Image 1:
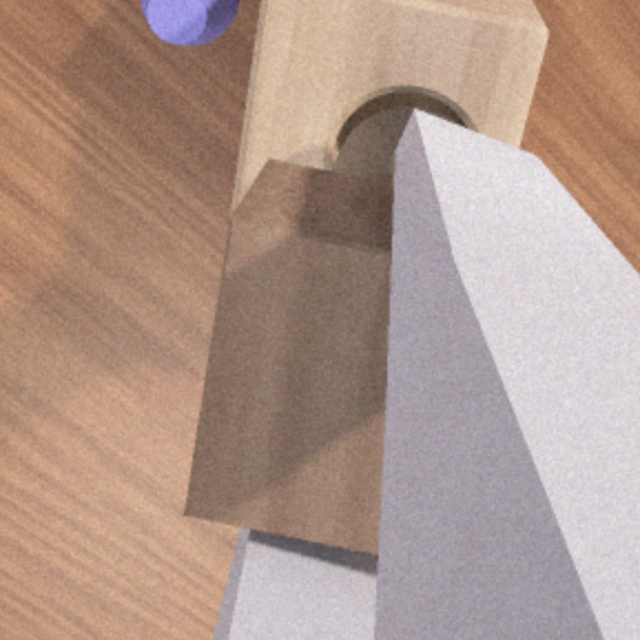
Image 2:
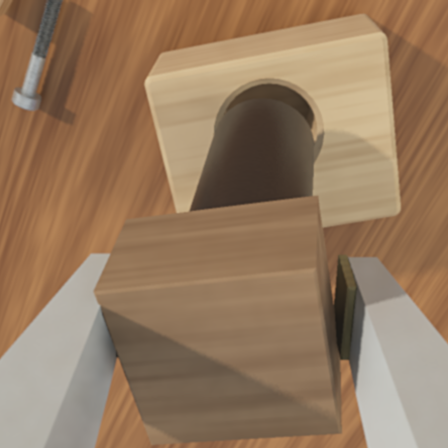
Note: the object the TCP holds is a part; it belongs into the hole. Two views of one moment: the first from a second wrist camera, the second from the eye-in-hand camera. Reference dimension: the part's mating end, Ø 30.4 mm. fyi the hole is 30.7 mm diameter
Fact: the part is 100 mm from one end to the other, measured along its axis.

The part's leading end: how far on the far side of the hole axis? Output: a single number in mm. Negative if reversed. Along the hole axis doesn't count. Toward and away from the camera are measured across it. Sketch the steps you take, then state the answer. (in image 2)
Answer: Image 2: tip at x=263, y=145, hole at x=268, y=134
Image 1: tip at x=409, y=176, hole at x=404, y=162
Let g be the gap along the axis, d the offset away from image 2's camera, and s the offset to the right in image 2
s ≈ -1.7 mm
In image 2 it looks 3.0 mm out along the axis: 0.29 g + 0.96 d + 0.01 s = 3.0
In image 1 it looks 3.0 mm out along the axis: 0.37 g - 0.33 d + 0.87 s = 3.0
Solving: g = 11.7 mm, d = -0.4 mm
Answer: -0.4
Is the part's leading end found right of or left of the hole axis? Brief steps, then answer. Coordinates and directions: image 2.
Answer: Tip at x=263, y=145, hole at x=268, y=134
Gap along the axis ≈ 11.6 mm
Pushed straight in, it lands at x=263, y=133
Its miss has a component of 5.3 px left
Scale that way ≈ 3.19 px/mm
Offset = 5.3 / 3.19 = 1.7 mm
Answer: left
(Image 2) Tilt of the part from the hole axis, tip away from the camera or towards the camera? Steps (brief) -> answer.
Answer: If it were straight, the part would be seen about 18° from end-on
It's seen about 24° from end-on
Its back end leans 24 - 18 = 6° away from the camera, so its tip points towards the camera
Answer: towards
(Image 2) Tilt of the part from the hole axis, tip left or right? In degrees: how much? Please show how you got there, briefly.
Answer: Tip at x=263, y=145
50 mm back along its center line: x=248, y=230
If it were straight, that would be at x=266, y=210
The difference has a component of 18.9 px left
At about 4.15 px/mm, that's 18.9 / 4.15 = 4.6 mm
Its back end leans asin(4.6 / 50) = 5° that way, so its tip points right
Answer: right, 5 degrees
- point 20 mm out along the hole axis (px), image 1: x=406, y=200
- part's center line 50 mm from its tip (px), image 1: x=395, y=261
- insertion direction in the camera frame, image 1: [-0.02, -0.44, 0.90]
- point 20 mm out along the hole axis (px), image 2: x=270, y=155
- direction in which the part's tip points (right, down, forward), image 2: [0.10, -0.59, 0.80]
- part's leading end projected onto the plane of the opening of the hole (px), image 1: x=408, y=156
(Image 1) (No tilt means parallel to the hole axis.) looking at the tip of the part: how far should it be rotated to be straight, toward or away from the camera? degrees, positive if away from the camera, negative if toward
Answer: -7°
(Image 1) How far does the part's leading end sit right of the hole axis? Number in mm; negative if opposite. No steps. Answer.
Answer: 1.0
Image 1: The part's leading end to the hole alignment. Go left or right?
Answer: left
